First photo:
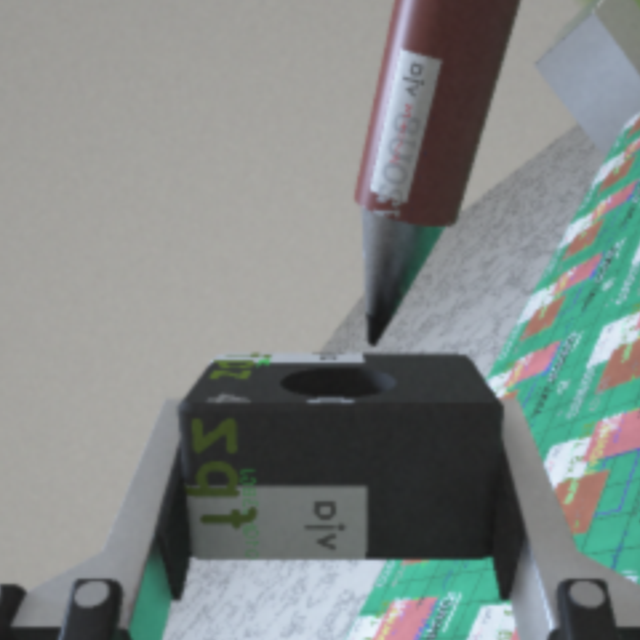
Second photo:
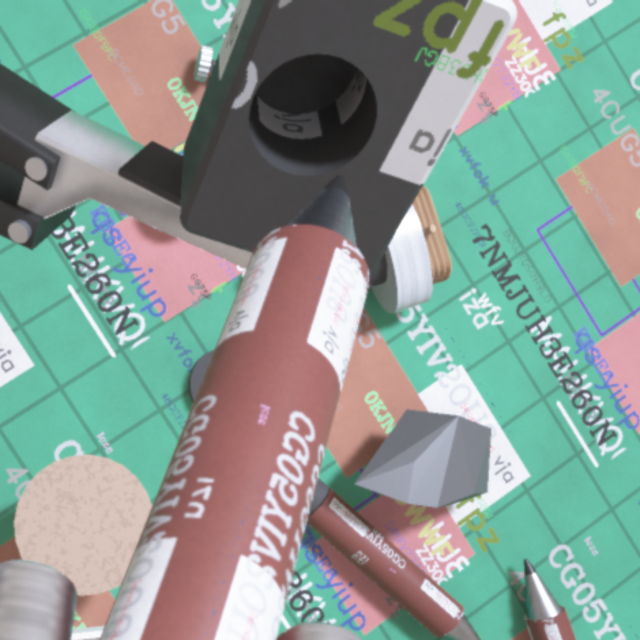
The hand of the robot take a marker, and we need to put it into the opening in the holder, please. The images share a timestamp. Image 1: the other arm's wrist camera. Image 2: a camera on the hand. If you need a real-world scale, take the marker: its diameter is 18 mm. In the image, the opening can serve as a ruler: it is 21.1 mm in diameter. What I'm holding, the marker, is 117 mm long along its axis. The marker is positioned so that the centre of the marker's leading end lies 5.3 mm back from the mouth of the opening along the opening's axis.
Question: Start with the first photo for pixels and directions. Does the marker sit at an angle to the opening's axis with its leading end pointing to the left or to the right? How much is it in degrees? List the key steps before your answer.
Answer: Leading end at [372, 343]
50 mm back along its center line: [445, 46]
If it were straight, that would be at [375, 42]
The difference has a component of 65.5 px to the right
At about 6.35 px/mm, that's 65.5 / 6.35 = 10.3 mm
Its back end leans asin(10.3 / 50) = 12° that way, so its leading end points to the left
Answer: Left, 12 deg

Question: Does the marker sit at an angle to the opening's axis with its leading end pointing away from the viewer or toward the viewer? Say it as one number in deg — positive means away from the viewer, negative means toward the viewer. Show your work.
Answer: If it were straight, the marker would be seen about 78° from end-on
It's seen about 66° from end-on
Its back end leans 78 - 66 = 12° toward the viewer, so its leading end points away from the viewer
Answer: 12

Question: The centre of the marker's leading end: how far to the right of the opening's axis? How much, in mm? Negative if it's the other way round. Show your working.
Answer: Leading end at [372, 343], opening at [338, 381]
Gap along the axis ≈ 5.3 mm
Pushed straight in, it lands at [371, 371]
Its miss has a component of 33.4 px to the right
Scale that way ≈ 5.34 px/mm
Offset = 33.4 / 5.34 = 6.3 mm
Answer: 6.3

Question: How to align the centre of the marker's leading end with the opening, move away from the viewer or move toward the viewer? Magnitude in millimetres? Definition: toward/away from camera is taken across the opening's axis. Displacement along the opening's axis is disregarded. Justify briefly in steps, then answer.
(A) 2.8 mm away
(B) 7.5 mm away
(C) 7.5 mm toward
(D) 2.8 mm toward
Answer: The first photo: leading end at [372, 343], opening at [338, 381]
The second photo: leading end at [340, 179], opening at [312, 117]
Let g be the gap along the axis, d the offset away from the first photo's camera, and s the offset to the right in the first photo
s ≈ 6.3 mm
In the first photo it looks 7.1 mm out along the axis: 0.97 g + 0.26 d - 0.01 s = 7.1
In the second photo it looks 2.5 mm across the axis (right is positive): 0.82 d - 0.58 s = 2.5
Solving: g = 5.4 mm, d = 7.5 mm
Answer: C

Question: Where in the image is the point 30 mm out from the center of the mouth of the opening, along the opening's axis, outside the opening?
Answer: [337, 207]

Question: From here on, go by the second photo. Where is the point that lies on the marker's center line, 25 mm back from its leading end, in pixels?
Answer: [309, 272]

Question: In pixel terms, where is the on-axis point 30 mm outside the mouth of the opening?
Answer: [329, 206]

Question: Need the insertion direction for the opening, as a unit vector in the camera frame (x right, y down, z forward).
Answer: [0.04, -0.65, 0.76]

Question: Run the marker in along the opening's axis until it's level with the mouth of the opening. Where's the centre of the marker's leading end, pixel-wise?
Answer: [336, 164]

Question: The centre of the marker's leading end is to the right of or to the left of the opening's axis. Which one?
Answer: Right

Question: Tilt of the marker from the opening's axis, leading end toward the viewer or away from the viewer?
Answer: Toward
